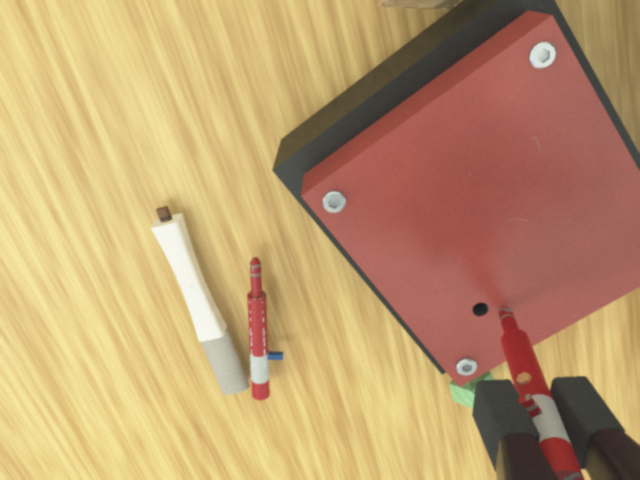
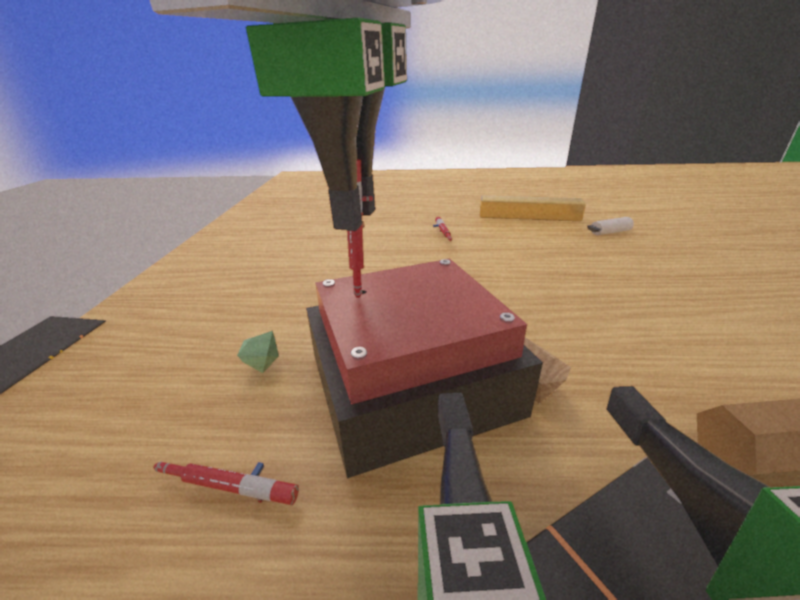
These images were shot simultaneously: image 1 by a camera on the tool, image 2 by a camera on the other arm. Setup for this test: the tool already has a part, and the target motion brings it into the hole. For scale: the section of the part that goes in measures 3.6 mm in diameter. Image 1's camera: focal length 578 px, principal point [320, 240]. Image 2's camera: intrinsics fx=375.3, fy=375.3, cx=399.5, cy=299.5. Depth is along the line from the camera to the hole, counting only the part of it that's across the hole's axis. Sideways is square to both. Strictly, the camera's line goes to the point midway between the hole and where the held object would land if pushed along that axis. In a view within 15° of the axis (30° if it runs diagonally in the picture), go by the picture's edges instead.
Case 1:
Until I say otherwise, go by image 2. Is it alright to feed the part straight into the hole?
No. Tilt the part's tail end 2.0 degrees to the left and 4.6 degrees toward the viewer, pivoting on its leading end. Shift the part 2.0 mm to the right and 5.4 mm away from the viewer. Then slide it straight in.
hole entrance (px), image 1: [480, 309]
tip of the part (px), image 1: [504, 309]
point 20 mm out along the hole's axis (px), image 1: [501, 357]
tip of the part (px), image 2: [358, 297]
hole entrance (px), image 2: [362, 292]
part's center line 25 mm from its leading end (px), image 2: [355, 240]
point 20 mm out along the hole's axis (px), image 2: [358, 250]
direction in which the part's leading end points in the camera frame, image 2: [0.00, 0.90, 0.44]
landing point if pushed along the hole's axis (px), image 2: [358, 298]
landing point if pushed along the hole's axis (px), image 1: [503, 308]
